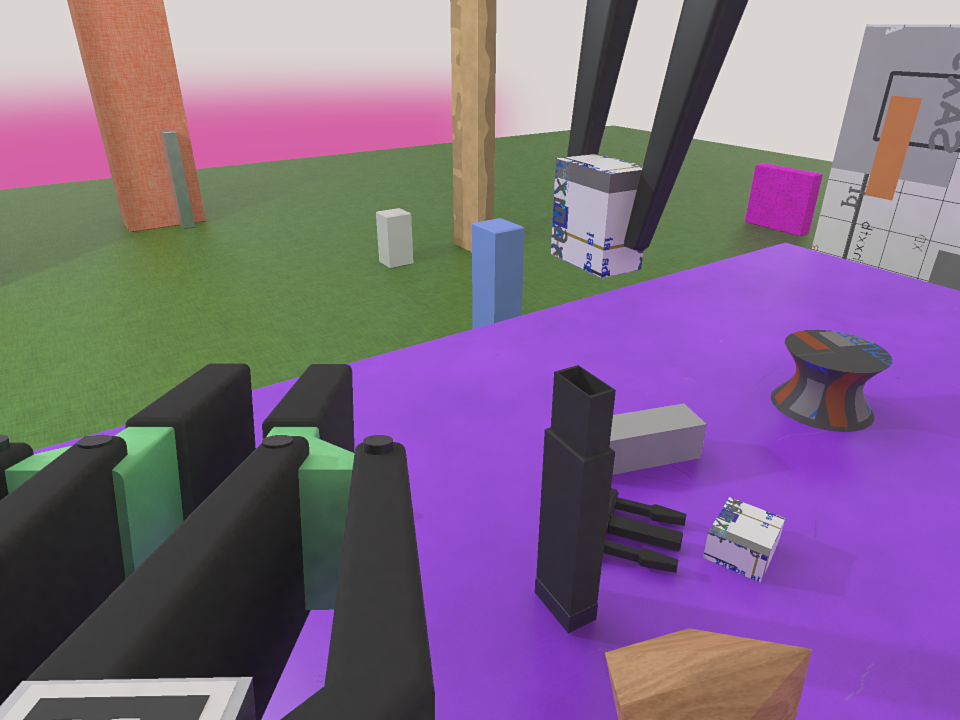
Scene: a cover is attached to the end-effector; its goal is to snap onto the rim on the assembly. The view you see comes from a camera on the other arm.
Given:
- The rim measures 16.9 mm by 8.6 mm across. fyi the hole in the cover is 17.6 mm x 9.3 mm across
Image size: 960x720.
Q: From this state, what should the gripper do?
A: It's lined up and straight, so slide it straight on.
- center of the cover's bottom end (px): (594,262)
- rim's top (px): (584,380)
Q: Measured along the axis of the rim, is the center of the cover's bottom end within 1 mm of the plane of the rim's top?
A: no
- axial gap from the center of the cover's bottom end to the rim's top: 34.6 mm
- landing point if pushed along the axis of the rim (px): (584,380)
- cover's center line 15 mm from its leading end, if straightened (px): (599,203)
